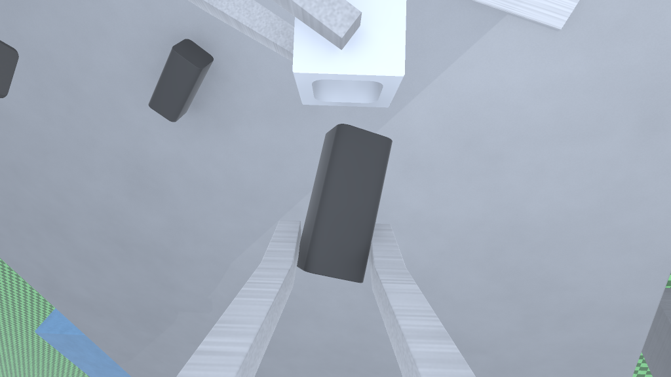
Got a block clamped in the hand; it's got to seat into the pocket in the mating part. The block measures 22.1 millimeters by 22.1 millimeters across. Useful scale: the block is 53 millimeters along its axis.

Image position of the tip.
(358, 137)
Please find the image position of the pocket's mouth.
(346, 92)
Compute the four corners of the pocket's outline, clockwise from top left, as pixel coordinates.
(310, 78), (385, 81), (376, 103), (314, 101)
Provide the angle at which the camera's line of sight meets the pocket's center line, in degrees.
72
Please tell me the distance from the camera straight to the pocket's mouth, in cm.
13.9 cm
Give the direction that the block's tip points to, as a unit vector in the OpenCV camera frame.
[0.22, -0.96, 0.15]
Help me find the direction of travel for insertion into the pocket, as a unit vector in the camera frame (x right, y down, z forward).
[0.03, -1.00, 0.07]
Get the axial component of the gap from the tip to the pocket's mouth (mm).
13.8
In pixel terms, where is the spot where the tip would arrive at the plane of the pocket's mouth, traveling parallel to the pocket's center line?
(359, 102)
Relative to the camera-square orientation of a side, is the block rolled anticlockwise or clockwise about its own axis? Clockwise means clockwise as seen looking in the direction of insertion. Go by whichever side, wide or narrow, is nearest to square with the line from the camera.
Clockwise
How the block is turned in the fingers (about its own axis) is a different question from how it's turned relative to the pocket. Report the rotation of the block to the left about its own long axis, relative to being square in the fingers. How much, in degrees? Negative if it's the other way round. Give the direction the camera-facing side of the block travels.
-18
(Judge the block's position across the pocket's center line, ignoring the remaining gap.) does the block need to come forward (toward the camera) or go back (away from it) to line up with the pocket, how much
forward, 11.4 mm
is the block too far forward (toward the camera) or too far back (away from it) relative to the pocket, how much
too far back, 11.4 mm
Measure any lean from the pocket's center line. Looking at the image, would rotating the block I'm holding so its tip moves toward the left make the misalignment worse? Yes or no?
No
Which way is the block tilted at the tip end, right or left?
Right
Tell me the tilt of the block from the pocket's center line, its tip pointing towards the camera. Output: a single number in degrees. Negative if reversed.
-5
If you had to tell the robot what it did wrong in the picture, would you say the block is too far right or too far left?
I'd say it's too far right.
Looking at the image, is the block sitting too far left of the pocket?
No
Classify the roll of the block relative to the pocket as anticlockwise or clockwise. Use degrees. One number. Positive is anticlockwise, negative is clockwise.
-17
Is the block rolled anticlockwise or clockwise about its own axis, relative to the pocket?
Clockwise
